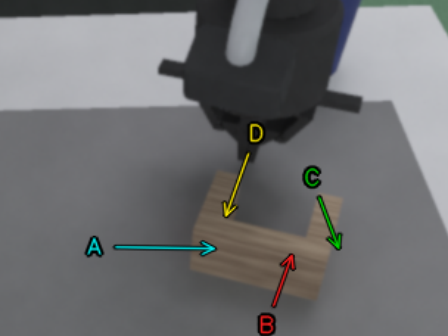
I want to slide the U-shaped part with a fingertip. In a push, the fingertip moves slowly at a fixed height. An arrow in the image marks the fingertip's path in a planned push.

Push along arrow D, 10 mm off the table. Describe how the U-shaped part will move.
It slides, and turns counterclockwise by about 20° (seen from above).
